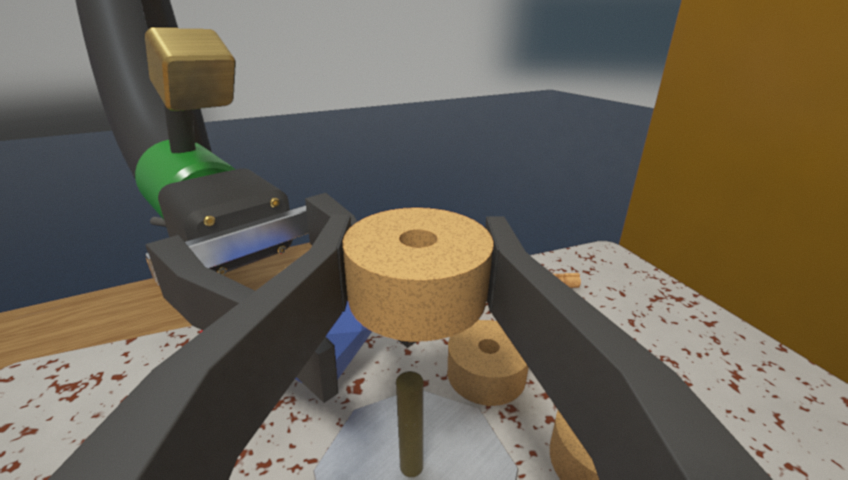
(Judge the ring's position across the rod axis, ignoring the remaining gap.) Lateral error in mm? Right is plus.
4 mm
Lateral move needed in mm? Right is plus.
-4 mm
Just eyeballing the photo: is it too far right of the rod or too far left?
It's too far right.
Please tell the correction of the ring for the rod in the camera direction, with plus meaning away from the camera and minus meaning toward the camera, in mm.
+3 mm
